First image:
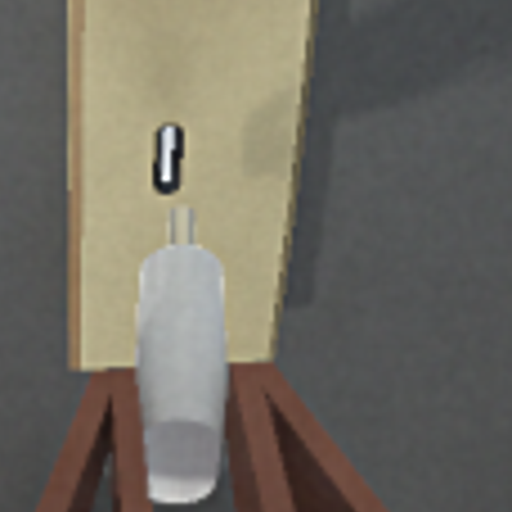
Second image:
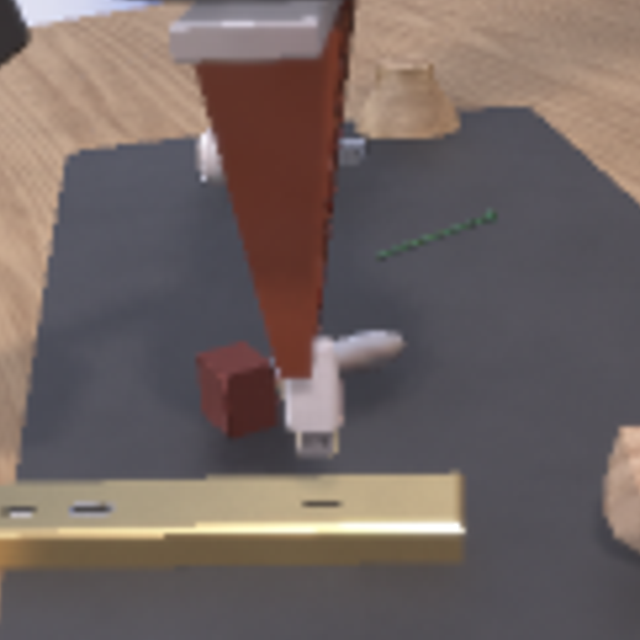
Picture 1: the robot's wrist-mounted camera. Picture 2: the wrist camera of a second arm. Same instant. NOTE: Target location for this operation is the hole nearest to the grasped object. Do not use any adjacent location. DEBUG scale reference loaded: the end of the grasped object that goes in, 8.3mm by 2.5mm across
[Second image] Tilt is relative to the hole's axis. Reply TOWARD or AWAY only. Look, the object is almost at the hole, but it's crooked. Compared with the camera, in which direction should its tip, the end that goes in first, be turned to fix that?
TOWARD
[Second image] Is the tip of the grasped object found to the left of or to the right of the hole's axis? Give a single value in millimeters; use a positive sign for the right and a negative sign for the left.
-0.1
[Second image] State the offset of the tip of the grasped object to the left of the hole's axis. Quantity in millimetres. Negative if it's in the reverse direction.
0.1
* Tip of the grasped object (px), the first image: (180, 240)
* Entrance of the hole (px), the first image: (168, 159)
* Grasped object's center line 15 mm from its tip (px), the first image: (179, 359)
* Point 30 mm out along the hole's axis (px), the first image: (204, 381)
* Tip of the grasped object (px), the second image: (317, 452)
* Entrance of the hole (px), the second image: (321, 504)
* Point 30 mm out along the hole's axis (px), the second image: (311, 375)
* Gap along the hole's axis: 12.5 mm
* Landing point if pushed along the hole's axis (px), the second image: (321, 504)
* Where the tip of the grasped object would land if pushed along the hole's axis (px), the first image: (166, 159)
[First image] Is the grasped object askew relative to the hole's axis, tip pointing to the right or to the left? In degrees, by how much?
6 degrees right
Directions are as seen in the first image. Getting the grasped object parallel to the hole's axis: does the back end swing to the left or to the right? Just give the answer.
Right
